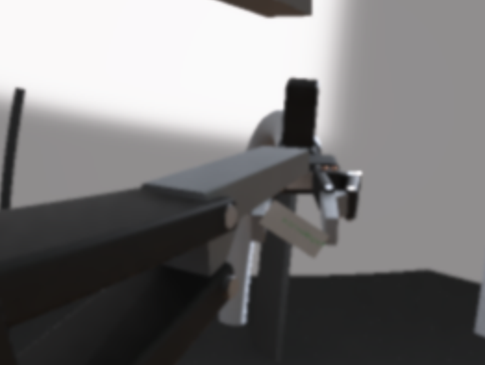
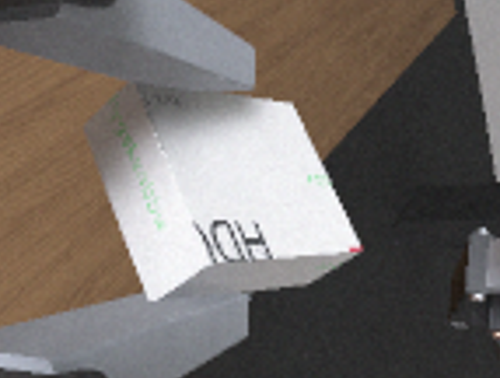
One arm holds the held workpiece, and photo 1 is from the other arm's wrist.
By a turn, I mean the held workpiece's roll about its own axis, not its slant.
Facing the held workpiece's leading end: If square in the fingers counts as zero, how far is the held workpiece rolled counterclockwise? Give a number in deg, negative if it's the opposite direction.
-31

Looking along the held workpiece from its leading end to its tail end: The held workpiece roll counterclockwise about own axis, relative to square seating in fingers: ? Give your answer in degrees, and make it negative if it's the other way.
-31

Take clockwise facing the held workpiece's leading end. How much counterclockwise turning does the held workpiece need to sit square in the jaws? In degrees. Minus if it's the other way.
31
